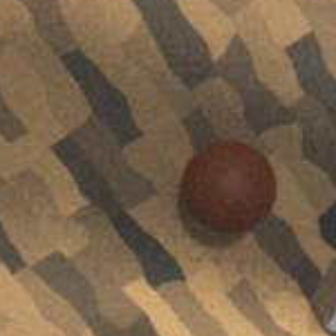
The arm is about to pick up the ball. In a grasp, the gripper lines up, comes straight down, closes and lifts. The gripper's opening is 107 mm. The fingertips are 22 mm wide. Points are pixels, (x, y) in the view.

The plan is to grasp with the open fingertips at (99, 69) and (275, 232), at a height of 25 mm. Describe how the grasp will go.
It's held firmly, and lifts cleanly.
